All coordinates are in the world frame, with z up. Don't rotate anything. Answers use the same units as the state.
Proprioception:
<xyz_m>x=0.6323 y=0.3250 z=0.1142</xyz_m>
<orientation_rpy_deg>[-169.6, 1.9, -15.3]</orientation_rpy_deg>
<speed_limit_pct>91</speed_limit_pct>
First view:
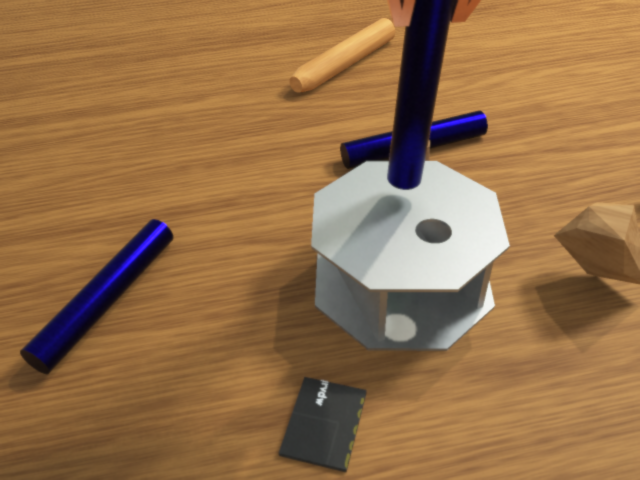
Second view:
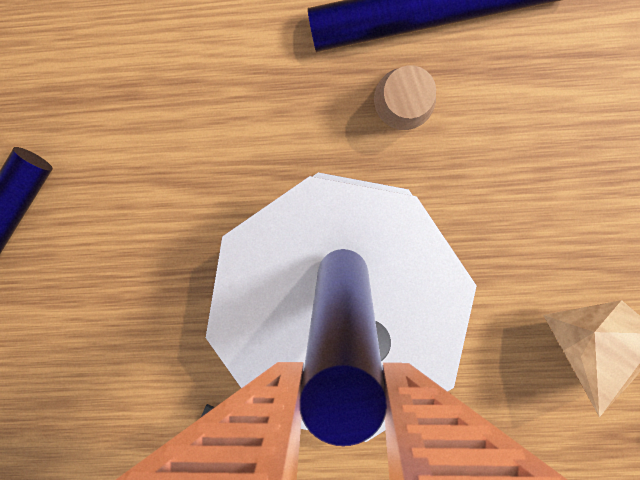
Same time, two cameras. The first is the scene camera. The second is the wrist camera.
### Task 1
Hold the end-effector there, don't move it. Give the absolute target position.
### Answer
x=0.6323 y=0.3250 z=0.1142
